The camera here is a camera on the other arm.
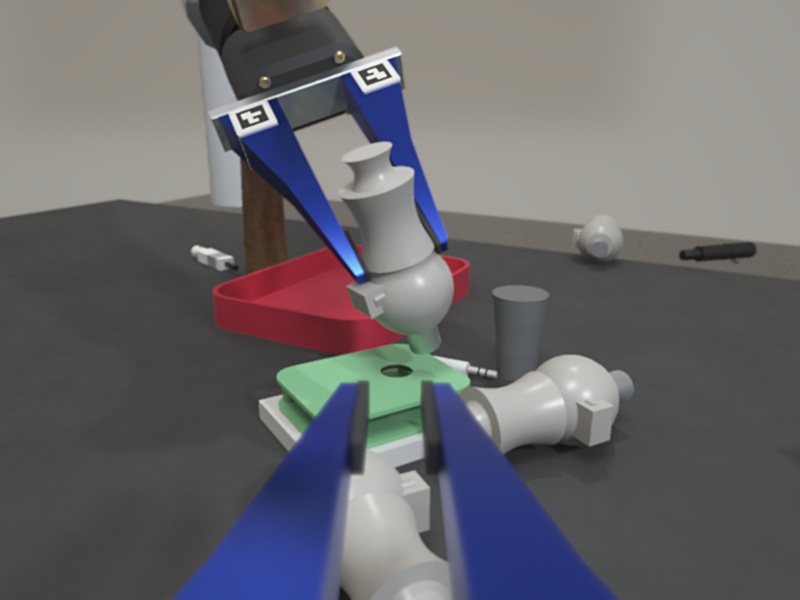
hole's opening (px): [396, 370]
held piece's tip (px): [425, 345]
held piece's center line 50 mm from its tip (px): [390, 228]
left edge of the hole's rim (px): [380, 370]
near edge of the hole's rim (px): [396, 377]
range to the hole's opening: 25.6 cm
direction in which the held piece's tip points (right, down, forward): [0.27, 0.85, 0.45]
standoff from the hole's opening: 0.011 m
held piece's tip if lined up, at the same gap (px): [396, 344]
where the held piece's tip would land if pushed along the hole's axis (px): [425, 371]
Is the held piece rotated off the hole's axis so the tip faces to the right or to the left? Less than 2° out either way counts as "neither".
right
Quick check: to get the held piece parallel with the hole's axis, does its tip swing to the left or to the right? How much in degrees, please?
left, 15°
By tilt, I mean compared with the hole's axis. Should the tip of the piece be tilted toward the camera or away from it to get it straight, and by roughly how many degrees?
Toward the camera, 11°
